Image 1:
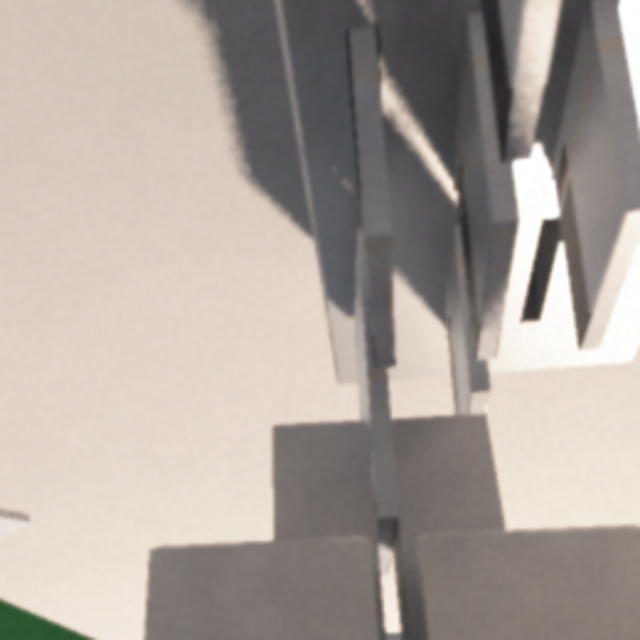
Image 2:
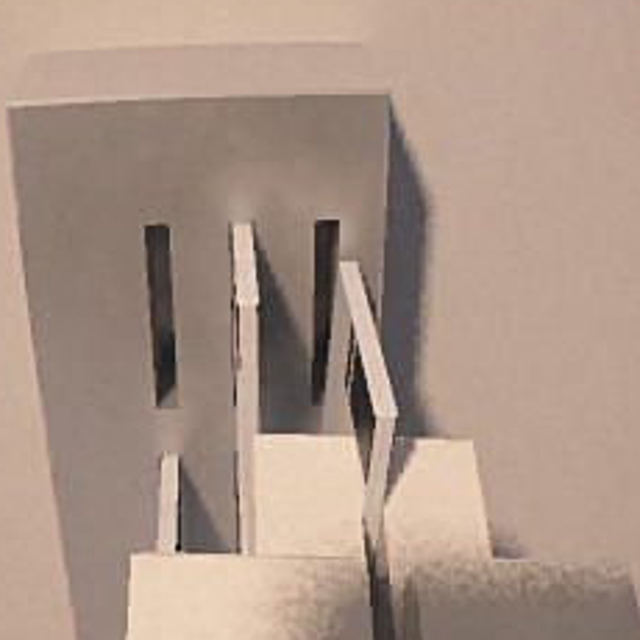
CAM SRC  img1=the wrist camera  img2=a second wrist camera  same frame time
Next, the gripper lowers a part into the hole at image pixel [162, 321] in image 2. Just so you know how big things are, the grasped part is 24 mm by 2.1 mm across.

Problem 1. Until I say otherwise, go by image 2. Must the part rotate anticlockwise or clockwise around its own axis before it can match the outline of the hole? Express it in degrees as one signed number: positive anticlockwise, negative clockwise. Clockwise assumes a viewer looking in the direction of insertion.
4
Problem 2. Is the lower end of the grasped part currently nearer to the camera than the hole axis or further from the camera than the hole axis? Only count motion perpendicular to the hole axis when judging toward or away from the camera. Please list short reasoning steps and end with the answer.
Image 2: leading end at [337, 352], hole at [162, 321]
Image 1: leading end at [364, 282], hole at [541, 274]
Let g be the gap along the axis, d the offset away from image 2's camera, and s the offset to the right in image 2
s ≈ 20.4 mm
In image 2 it looks 2.1 mm out along the axis: 0.48 g + 0.87 d - 0.14 s = 2.1
In image 1 it looks -2.6 mm out along the axis: 0.88 g - 0.47 d - 0.06 s = -2.6
Solving: g = 1.1 mm, d = 5.1 mm
Answer: Further
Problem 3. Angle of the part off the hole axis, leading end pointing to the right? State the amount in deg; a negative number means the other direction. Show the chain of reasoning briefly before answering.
Leading end at [337, 352]
30 mm back along its center line: [368, 508]
If it were straight, that would be at [368, 508]
The difference has a component of 0.0 px to the right
At about 10.3 px/mm, that's 0.0 / 10.3 = 0.0 mm
Its rear end leans asin(0.0 / 30) = 0° that way
Answer: 0
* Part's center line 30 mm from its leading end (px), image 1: [381, 531]
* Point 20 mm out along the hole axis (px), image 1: [562, 433]
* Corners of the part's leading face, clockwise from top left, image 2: [338, 260], [356, 261], [336, 436], [320, 435]
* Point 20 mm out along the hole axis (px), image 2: [155, 414]
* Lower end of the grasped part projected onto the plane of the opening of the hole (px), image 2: [336, 347]
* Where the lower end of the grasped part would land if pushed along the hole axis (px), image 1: [363, 273]
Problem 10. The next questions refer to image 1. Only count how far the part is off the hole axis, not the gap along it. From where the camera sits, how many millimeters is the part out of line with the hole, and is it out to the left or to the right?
20.2 mm, to the left
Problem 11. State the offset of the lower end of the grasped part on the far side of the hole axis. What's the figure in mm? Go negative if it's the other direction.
-5.9
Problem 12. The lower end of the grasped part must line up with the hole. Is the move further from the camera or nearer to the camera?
Further
